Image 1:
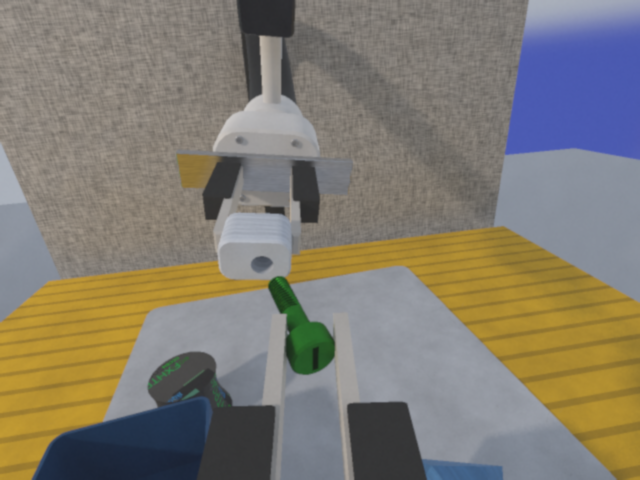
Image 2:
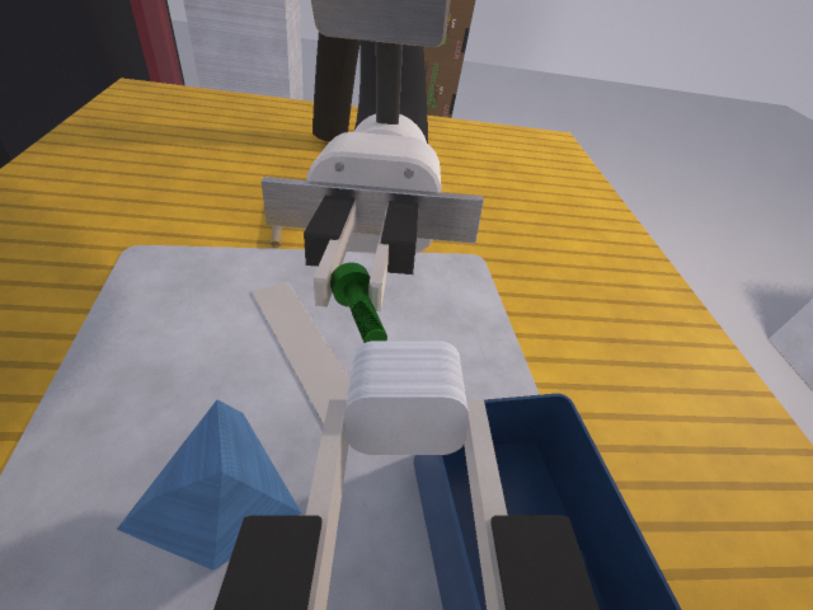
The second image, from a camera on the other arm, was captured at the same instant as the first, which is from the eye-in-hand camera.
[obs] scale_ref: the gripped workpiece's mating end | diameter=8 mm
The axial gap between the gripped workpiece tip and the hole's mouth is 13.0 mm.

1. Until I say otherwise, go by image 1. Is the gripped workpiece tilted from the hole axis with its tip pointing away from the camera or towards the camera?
away
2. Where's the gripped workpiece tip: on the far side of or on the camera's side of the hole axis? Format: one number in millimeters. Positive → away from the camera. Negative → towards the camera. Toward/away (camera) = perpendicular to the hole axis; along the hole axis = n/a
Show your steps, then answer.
Image 1: tip at (277, 283), hole at (262, 265)
Image 2: tip at (376, 340), hole at (396, 372)
Let g be the gap along the axis, d the offset away from image 1's camera, and s the offset to the right in image 1
s ≈ 6.5 mm
In image 1 it looks 6.6 mm out along the axis: 0.63 g + 0.78 d - 0.03 s = 6.6
In image 2 it looks 9.7 mm out along the axis: 0.67 g - 0.74 d - 0.07 s = 9.7
Solving: g = 13.1 mm, d = -1.9 mm
=> -1.9
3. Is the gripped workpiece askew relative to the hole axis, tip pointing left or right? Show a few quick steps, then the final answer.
Tip at (277, 283)
30 mm back along its center line: (306, 341)
If it were straight, that would be at (274, 348)
The difference has a component of 31.4 px right
At about 3.2 px/mm, that's 31.4 / 3.2 = 9.8 mm
Its tail end leans asin(9.8 / 30) = 19° that way, so its tip points left
=> left
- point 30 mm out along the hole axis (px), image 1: (256, 320)
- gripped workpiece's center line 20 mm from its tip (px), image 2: (360, 304)
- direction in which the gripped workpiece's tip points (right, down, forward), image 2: [0.33, 0.56, -0.76]
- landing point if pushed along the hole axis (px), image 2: (373, 368)
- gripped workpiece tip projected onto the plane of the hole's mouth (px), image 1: (278, 262)
